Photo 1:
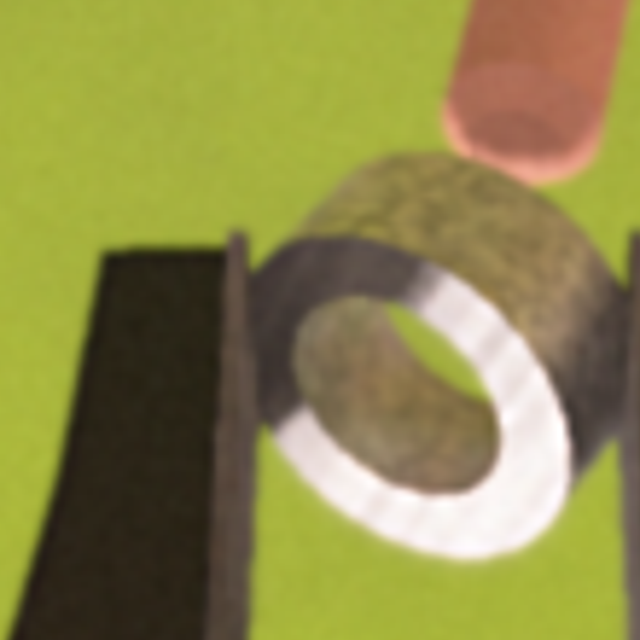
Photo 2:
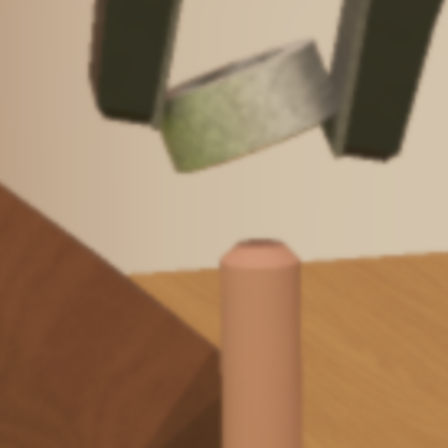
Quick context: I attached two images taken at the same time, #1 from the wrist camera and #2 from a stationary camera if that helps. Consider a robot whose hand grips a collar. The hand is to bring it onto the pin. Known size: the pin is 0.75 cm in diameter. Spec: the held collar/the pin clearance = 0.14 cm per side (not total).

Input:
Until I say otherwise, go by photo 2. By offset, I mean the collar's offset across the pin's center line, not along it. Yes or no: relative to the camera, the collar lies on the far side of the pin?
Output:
No
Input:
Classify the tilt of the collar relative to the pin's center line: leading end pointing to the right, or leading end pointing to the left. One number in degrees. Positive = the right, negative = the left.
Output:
+21
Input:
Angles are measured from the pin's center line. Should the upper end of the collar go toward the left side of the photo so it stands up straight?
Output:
No
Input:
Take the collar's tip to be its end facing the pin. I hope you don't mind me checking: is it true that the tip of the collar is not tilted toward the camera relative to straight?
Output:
No
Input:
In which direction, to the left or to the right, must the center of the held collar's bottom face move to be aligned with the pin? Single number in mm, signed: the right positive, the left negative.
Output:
-0.1
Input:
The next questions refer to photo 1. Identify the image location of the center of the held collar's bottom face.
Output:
[480, 308]
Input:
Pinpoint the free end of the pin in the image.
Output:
[516, 145]
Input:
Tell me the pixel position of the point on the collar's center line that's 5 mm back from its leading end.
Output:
[422, 372]
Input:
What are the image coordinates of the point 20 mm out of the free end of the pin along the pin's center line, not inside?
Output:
[438, 476]
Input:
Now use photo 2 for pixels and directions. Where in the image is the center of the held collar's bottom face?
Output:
[259, 142]
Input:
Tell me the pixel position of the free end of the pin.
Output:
[260, 243]
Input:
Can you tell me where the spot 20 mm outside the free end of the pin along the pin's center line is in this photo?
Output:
[257, 30]
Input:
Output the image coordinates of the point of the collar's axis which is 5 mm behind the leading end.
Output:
[239, 91]
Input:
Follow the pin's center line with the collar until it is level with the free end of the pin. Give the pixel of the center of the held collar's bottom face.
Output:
[260, 245]
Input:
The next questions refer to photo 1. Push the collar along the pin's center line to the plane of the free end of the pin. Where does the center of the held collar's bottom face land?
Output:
[516, 156]
